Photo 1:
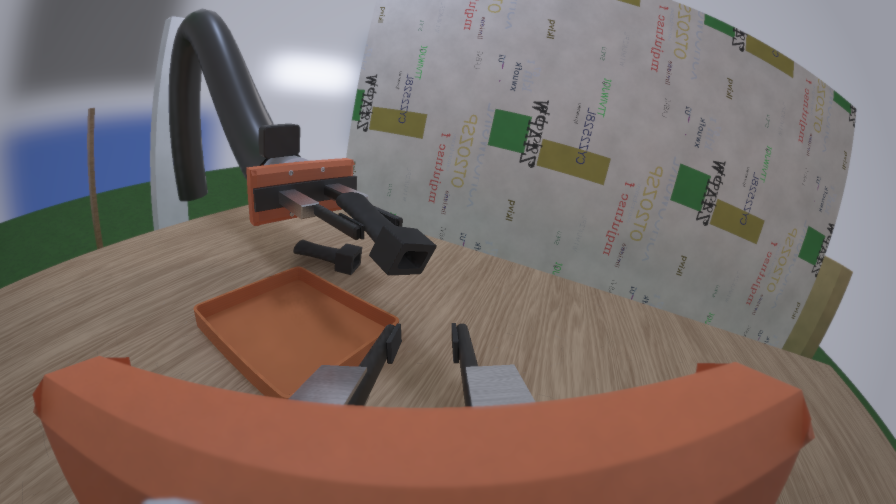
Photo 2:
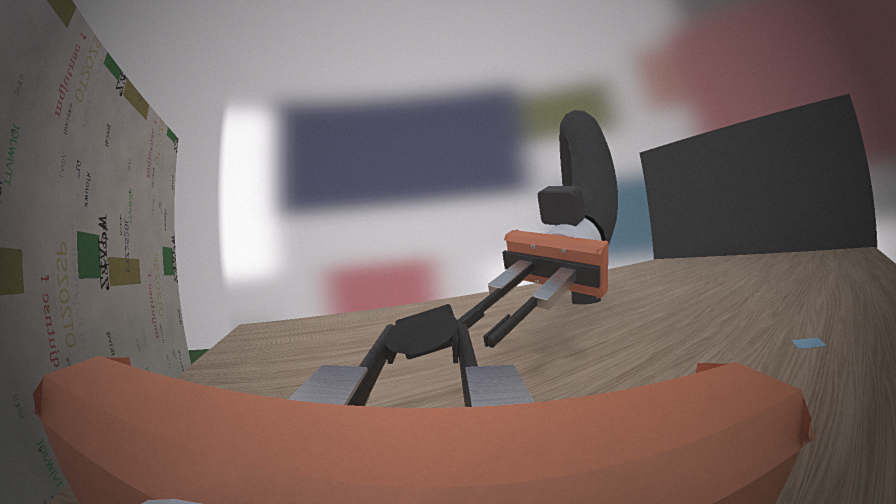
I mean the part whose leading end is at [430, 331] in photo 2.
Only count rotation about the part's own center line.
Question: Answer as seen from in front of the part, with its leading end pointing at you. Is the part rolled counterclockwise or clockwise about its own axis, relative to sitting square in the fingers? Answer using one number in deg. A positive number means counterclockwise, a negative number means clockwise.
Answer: -17
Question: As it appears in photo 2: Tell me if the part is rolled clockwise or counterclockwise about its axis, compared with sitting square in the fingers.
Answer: counterclockwise
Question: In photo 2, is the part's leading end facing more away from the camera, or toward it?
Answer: away
